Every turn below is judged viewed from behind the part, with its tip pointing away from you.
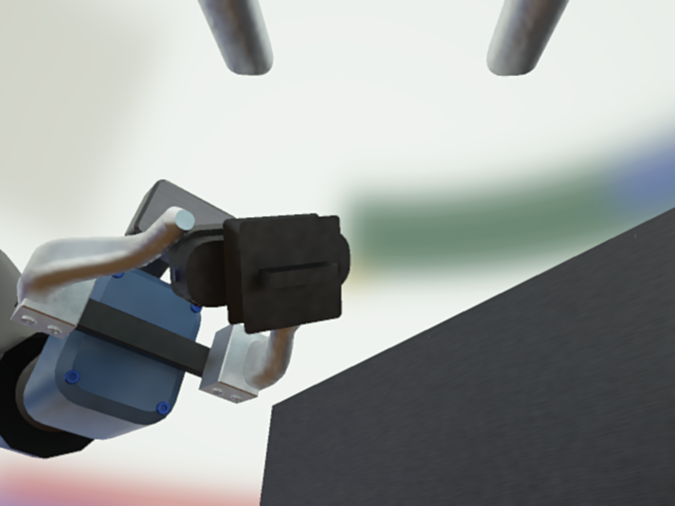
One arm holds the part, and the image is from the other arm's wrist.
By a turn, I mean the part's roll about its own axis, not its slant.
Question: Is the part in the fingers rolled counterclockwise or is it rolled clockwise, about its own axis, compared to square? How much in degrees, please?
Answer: clockwise, 31°
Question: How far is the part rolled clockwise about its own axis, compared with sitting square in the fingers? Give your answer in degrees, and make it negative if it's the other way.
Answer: 31
